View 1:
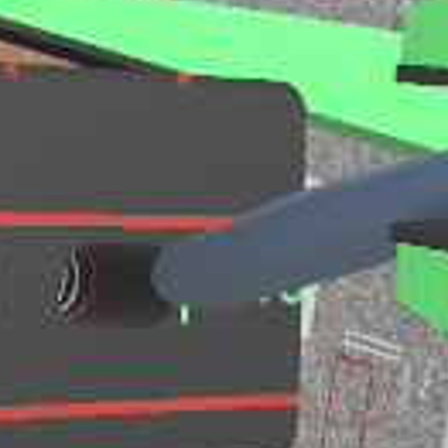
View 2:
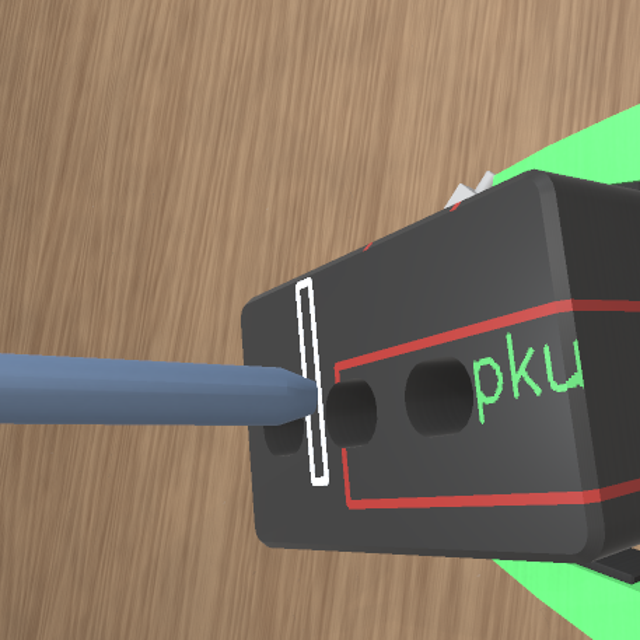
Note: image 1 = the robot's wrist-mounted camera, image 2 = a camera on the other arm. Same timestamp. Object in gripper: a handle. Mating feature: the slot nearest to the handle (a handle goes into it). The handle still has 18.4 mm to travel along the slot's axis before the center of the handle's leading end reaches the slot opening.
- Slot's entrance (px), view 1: [118, 286]
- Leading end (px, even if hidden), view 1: [192, 280]
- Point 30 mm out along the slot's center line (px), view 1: [241, 297]
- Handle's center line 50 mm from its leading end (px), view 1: [361, 220]
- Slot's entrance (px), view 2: [437, 397]
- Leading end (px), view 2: [308, 397]
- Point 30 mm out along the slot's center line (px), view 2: [204, 419]
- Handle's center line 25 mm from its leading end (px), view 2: [46, 390]
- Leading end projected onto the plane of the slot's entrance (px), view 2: [437, 386]
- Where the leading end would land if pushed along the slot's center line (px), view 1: [120, 275]
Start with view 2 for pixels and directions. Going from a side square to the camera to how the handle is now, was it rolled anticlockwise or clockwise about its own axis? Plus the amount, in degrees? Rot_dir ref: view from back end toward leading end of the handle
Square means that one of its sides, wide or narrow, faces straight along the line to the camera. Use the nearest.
Anticlockwise, 1.2 degrees
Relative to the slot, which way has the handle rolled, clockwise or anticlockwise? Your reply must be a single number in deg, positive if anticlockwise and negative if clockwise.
-5.5
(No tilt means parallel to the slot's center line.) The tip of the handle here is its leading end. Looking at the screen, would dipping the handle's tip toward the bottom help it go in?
No
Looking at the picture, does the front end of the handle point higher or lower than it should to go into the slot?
lower
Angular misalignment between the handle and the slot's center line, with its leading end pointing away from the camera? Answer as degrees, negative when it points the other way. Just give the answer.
-10.6
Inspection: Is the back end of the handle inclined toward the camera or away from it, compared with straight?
The back end is inclined 10.6° away from the camera.
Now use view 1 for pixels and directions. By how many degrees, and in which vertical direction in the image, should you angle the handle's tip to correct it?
6.4° up
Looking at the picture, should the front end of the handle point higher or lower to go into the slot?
higher
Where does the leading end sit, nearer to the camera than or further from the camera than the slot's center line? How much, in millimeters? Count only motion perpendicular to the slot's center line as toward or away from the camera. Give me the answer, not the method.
Further, 0.1 mm
